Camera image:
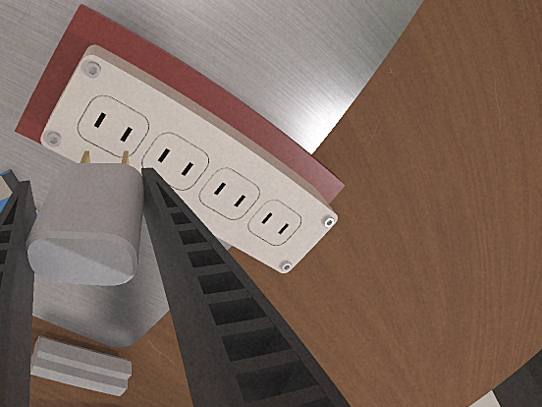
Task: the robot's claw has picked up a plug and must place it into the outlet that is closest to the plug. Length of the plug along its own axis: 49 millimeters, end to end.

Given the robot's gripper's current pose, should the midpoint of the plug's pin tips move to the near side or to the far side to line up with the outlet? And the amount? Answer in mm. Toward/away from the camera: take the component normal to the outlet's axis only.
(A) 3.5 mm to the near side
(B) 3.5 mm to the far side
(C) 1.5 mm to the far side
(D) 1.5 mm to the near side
B

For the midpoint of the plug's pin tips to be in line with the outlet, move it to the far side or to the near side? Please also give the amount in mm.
Far side, 3.5 mm

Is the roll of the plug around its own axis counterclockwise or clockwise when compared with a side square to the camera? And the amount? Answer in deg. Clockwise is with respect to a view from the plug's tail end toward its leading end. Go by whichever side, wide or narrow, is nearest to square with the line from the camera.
Counterclockwise, 17°

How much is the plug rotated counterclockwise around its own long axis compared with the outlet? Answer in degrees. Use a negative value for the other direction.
33

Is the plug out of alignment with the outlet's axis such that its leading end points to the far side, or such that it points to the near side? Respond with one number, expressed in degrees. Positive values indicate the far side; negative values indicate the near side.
-3

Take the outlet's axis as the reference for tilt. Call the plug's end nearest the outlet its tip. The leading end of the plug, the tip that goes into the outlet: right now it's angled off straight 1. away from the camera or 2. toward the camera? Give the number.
2
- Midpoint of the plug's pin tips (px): (107,159)
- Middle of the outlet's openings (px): (113,127)
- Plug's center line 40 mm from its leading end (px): (86,237)
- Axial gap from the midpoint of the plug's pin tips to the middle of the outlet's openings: 39.5 mm
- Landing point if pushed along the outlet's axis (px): (108,119)
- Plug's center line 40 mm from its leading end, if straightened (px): (104,230)
